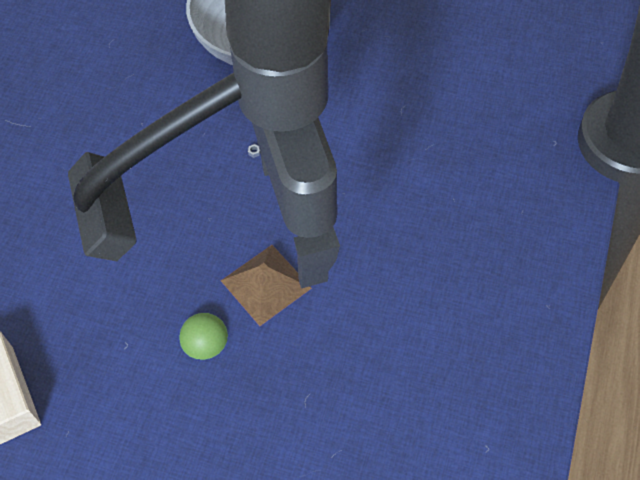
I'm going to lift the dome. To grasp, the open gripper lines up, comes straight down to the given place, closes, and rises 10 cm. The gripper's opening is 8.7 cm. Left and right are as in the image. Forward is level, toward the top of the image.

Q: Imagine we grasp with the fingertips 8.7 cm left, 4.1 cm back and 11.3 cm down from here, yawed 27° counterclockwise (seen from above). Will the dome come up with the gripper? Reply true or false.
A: false

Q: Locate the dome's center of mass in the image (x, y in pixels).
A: [202, 333]
